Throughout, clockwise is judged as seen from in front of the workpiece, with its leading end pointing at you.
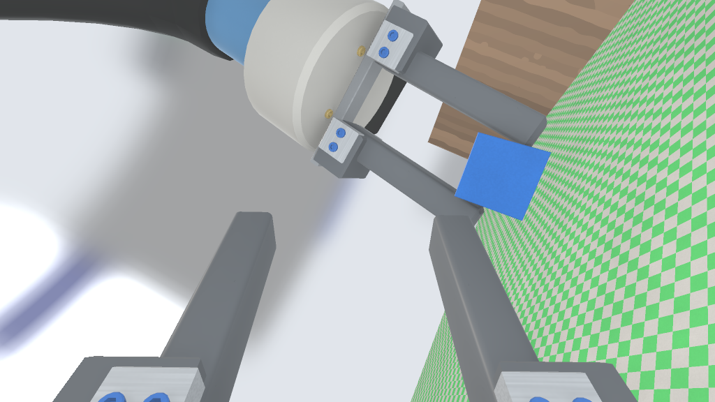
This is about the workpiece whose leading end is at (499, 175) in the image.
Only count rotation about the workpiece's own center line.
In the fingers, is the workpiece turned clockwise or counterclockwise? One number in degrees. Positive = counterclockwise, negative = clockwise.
13.6
